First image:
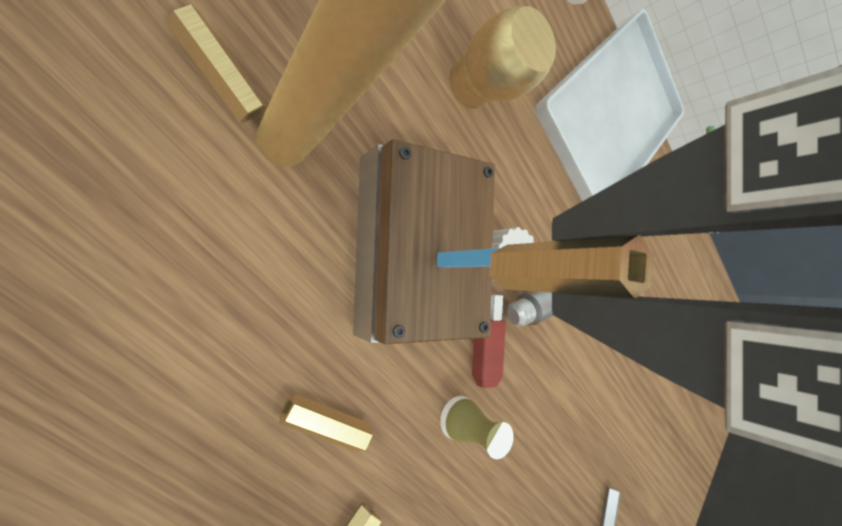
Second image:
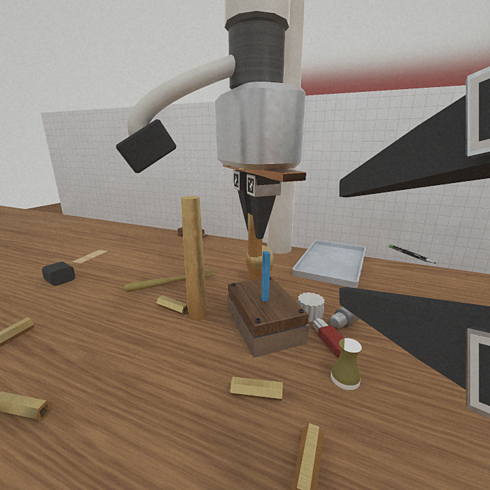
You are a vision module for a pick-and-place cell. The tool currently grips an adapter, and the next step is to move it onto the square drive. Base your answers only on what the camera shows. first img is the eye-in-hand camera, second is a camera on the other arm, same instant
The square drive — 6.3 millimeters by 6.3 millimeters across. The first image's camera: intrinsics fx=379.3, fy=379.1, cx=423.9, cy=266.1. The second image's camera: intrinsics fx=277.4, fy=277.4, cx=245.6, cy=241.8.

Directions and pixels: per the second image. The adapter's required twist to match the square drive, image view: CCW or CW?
CCW
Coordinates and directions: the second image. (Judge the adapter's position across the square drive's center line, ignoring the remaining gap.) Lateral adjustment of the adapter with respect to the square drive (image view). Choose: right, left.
Right
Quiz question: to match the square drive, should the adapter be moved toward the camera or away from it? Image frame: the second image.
Away from it
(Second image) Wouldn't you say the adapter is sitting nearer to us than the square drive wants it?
Yes
